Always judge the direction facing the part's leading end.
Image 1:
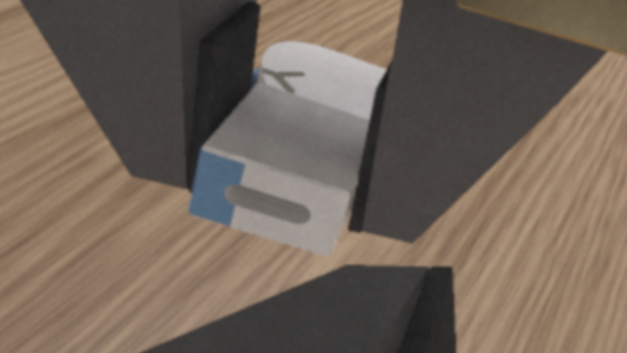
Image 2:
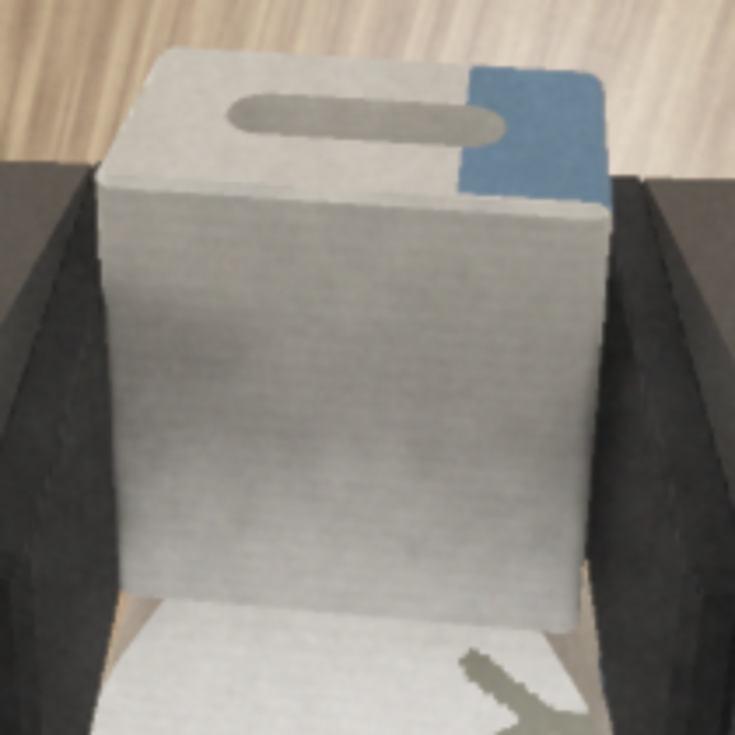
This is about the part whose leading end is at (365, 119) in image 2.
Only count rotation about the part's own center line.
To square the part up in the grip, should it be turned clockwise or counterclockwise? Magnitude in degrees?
5° counterclockwise
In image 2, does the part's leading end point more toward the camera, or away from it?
Toward
